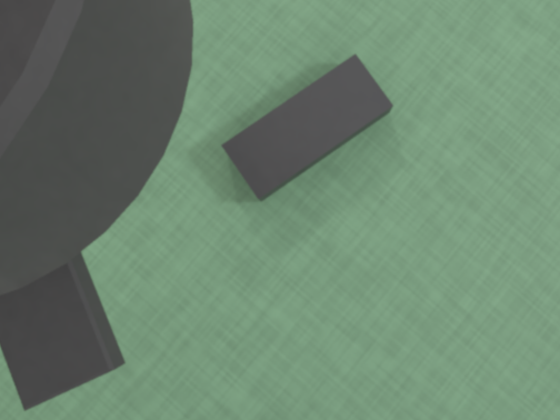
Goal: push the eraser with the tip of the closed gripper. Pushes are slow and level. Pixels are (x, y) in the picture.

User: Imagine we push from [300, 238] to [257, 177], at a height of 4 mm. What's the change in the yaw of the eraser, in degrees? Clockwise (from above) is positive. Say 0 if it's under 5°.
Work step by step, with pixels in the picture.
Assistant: In the picture, it goes mostly up.
The center of mass is at [307, 128].
The push's line passes left of the center of mass.
Pushing up, left of the center of mass, turns it clockwise.
Answer: 20
